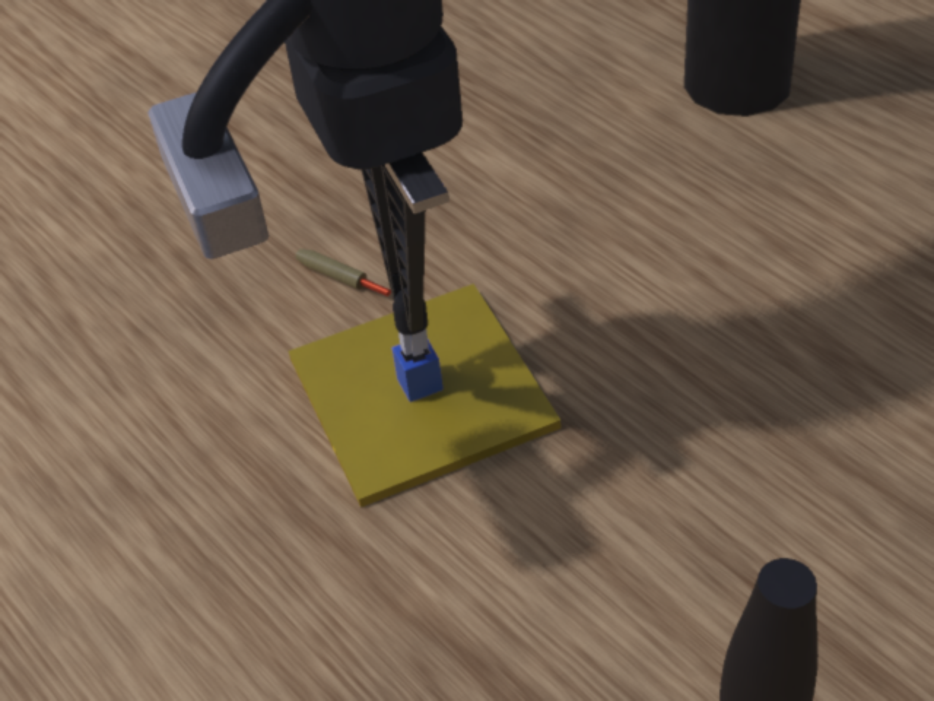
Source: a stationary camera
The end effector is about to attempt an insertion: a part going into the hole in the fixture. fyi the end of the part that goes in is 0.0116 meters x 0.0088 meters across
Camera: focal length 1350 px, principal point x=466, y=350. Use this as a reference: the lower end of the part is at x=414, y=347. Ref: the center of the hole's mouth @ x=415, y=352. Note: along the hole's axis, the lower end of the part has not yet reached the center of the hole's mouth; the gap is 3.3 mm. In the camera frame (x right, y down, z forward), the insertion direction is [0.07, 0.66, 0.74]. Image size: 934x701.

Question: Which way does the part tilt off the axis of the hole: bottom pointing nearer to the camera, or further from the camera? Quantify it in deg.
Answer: 3 degrees nearer
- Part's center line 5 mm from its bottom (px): x=413, y=340
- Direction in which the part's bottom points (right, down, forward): [0.06, 0.70, 0.71]
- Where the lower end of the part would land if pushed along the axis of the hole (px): x=415, y=352
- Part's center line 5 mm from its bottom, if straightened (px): x=413, y=340
